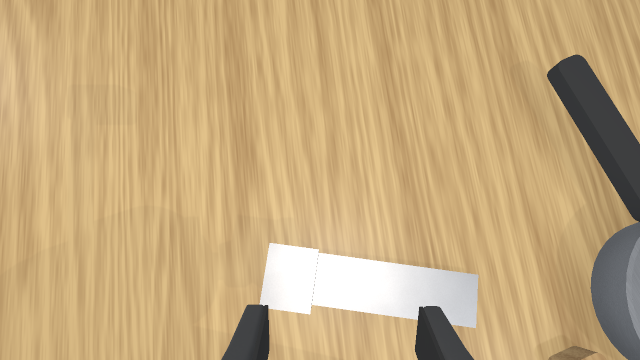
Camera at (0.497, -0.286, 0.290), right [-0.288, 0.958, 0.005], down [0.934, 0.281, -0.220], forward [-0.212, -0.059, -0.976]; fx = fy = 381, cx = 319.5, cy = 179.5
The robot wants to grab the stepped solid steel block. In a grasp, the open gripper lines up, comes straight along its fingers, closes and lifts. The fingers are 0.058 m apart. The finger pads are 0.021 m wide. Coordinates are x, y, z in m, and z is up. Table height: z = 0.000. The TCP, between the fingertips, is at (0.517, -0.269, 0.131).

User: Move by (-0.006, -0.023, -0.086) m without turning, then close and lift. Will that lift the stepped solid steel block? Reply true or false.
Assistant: true

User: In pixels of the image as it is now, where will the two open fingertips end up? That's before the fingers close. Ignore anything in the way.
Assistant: (254, 284) and (348, 285)
